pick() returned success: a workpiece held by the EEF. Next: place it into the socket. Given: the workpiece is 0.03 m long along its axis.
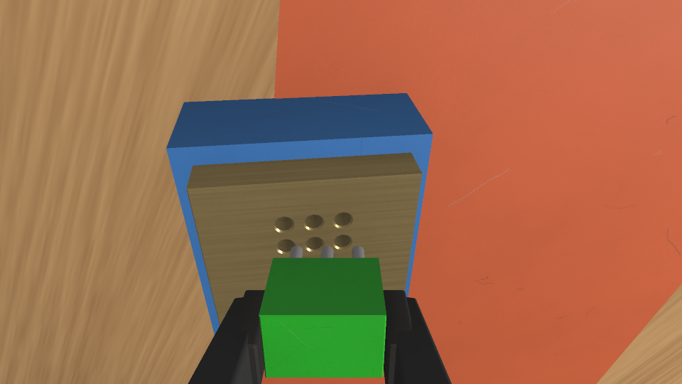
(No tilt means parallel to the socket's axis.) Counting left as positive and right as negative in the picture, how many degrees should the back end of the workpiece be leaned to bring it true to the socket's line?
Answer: -7°
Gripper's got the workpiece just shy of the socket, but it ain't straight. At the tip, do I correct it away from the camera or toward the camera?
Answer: Toward
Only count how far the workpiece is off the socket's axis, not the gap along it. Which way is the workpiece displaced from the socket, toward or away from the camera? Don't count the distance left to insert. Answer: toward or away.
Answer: away
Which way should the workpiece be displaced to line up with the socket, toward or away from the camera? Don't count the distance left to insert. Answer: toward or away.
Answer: toward
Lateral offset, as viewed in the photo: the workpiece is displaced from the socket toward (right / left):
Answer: Right
